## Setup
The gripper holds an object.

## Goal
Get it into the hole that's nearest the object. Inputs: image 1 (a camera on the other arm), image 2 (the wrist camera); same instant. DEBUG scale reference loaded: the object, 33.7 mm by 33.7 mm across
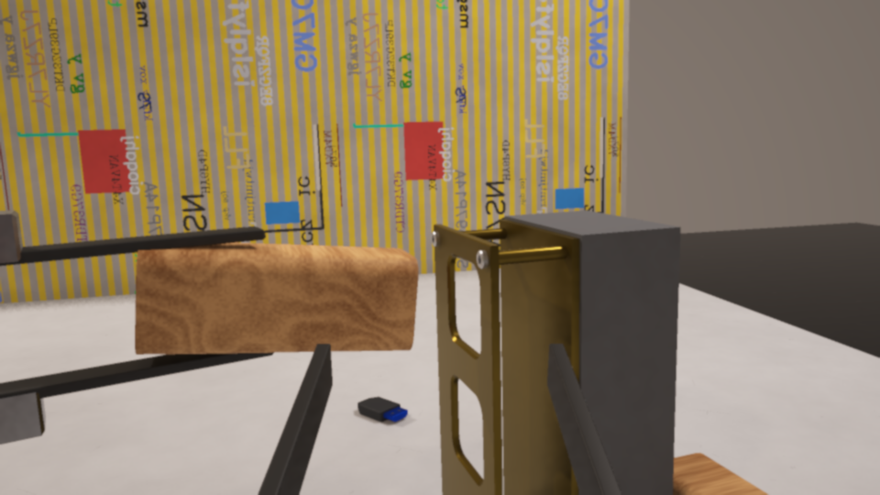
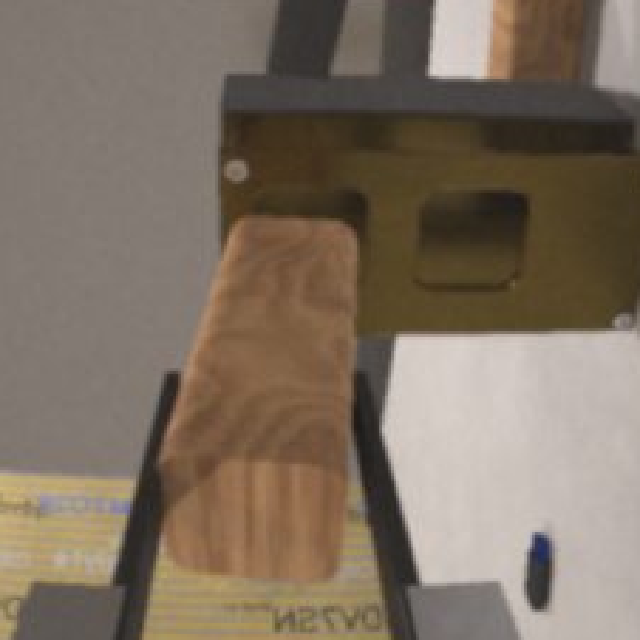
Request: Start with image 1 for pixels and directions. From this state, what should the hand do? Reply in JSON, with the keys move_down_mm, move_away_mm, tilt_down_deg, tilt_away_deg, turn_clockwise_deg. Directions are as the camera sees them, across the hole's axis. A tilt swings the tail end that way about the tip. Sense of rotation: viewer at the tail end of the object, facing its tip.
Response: {"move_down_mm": 5.1, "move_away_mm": 4.8, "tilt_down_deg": 6, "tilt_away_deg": 1, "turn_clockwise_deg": 0}

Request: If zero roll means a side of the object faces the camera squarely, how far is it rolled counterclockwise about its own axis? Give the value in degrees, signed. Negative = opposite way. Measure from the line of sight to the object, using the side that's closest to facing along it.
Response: -12
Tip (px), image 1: [404, 297]
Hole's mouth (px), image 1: [462, 304]
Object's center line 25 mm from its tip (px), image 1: [336, 296]
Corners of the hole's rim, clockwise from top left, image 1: [447, 253], [478, 268], [480, 361], [449, 336]
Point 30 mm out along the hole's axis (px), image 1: [387, 313]
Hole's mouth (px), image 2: [310, 241]
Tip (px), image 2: [292, 273]
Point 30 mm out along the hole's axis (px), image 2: [315, 294]
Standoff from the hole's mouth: 24.2 mm
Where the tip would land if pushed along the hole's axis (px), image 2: [290, 232]
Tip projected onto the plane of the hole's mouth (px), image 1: [465, 291]

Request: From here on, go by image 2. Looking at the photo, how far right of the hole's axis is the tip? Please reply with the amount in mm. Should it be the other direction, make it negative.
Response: -5.8
